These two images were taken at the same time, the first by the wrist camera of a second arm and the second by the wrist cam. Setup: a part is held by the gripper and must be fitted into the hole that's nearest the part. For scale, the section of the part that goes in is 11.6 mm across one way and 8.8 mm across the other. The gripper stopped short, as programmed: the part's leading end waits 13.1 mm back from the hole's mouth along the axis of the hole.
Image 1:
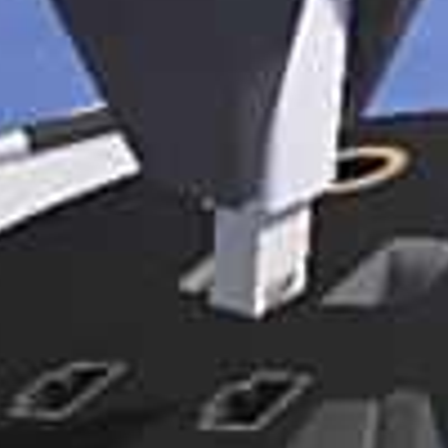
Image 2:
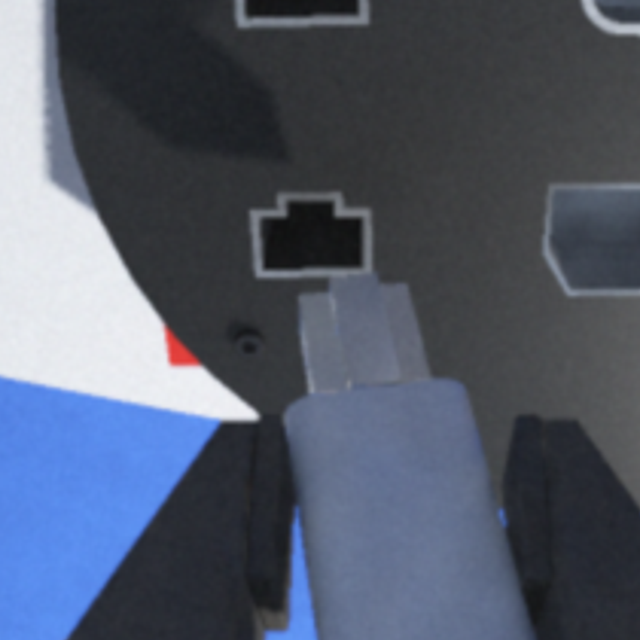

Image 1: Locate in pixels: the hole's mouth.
[255, 401]

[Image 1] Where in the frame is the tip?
[257, 297]

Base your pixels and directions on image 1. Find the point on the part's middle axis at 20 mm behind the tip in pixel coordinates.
[268, 156]

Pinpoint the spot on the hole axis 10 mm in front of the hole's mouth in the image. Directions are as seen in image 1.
[237, 335]

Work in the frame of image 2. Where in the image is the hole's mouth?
[312, 243]

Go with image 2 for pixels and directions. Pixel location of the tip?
[352, 308]

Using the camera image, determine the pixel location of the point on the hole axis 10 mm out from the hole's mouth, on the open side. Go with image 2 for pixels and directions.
[307, 288]

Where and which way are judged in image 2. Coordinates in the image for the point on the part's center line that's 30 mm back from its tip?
[402, 549]

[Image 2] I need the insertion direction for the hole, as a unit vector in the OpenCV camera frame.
[-0.02, -0.53, 0.85]

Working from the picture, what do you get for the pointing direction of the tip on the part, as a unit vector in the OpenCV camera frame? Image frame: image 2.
[-0.18, -0.72, 0.67]

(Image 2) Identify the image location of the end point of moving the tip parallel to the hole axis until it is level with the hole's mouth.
[354, 247]

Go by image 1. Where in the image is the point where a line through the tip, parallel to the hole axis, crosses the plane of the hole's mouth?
[280, 383]

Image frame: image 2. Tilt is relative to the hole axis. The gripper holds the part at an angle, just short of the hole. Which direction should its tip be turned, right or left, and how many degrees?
Right, 10 degrees

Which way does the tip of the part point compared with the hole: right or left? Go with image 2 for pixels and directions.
Left

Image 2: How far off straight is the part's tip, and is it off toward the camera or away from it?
14°, toward the camera

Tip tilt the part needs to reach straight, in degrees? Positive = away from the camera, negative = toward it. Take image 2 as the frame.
+14°

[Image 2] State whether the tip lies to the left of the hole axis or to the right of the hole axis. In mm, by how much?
right, 5.1 mm

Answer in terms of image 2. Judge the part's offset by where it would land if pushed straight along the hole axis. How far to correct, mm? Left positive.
5.1 mm

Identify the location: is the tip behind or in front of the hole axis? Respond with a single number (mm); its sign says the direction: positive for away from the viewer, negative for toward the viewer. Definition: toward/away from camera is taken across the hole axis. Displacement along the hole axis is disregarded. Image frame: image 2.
0.2

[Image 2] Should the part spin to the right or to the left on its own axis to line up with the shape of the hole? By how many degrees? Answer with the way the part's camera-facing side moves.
0°
